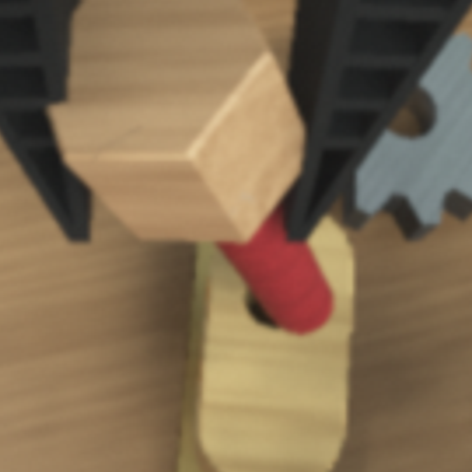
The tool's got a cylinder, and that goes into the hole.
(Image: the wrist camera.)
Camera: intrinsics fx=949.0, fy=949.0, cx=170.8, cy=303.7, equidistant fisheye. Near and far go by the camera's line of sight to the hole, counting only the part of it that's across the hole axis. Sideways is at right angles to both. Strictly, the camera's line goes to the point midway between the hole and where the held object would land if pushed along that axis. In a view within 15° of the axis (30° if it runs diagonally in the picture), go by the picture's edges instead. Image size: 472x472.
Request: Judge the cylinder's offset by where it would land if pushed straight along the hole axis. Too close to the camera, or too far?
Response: Too close.
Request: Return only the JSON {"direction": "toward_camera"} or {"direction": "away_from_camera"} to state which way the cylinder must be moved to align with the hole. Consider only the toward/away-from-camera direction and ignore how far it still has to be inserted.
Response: {"direction": "away_from_camera"}
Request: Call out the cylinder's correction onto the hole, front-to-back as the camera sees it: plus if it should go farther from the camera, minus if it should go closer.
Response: +3.2 mm
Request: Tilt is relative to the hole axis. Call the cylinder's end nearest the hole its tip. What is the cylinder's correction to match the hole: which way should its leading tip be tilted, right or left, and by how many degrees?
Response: Left, 19 degrees
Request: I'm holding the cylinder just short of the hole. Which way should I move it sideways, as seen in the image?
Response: Left.
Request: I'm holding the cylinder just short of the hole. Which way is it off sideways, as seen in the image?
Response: Right.
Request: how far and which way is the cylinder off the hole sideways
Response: 4.5 mm right
